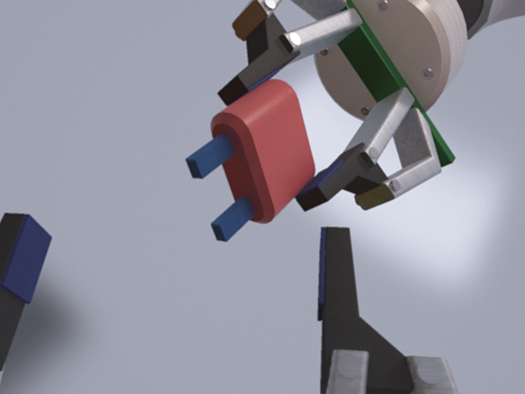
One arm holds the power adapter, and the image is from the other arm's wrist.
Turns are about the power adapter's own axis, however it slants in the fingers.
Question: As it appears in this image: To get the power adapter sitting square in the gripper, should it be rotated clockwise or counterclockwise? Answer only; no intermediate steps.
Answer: Counterclockwise

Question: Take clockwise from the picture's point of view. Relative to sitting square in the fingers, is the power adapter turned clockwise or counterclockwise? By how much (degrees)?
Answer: Clockwise, 26 deg

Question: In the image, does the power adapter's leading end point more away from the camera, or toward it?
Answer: Toward

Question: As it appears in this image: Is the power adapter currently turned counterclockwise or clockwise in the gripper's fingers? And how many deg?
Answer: Clockwise, 26 deg
